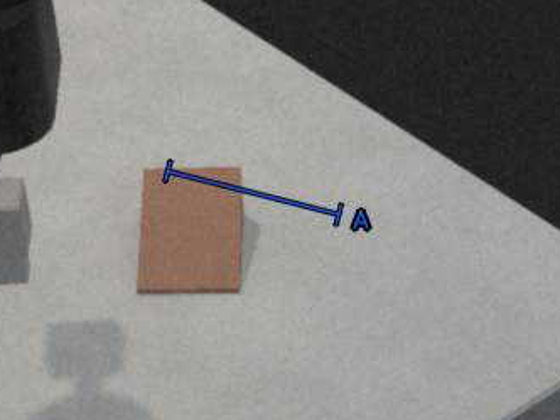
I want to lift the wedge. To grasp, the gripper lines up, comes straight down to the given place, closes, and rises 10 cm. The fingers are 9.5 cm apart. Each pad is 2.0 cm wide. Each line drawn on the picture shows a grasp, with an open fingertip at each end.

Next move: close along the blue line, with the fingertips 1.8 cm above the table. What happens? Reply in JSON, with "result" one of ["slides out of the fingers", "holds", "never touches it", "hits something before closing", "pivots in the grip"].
{"result": "slides out of the fingers"}
